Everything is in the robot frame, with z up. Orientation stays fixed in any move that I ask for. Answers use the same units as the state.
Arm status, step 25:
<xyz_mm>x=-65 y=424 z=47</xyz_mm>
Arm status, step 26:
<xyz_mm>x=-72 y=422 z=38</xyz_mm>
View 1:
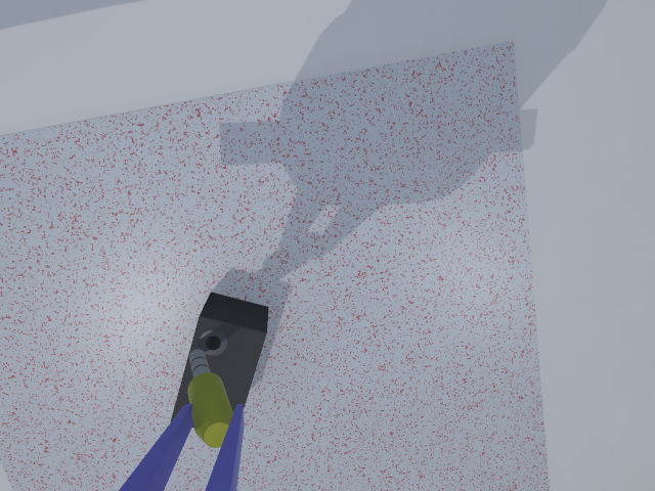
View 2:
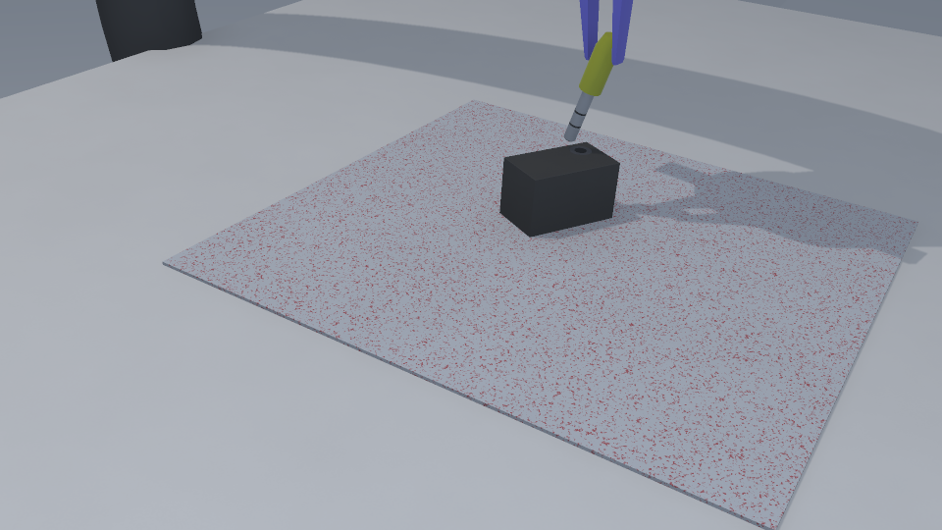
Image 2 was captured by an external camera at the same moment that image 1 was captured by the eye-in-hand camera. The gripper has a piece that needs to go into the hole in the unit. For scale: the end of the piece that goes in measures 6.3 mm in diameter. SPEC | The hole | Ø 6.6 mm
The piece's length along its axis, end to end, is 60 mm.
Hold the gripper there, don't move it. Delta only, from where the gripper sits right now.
x=0 y=0 z=0

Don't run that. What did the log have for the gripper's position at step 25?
x=-65 y=424 z=47

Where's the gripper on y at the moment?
422
